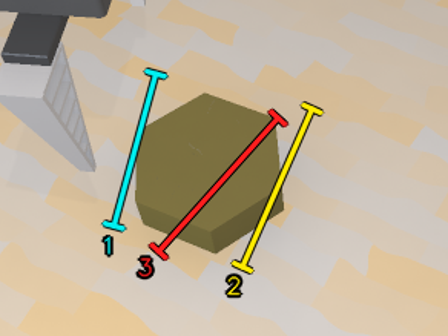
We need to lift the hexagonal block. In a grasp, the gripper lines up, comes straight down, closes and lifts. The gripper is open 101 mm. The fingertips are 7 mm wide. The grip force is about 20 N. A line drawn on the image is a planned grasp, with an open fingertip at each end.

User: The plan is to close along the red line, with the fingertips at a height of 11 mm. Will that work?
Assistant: Yes.
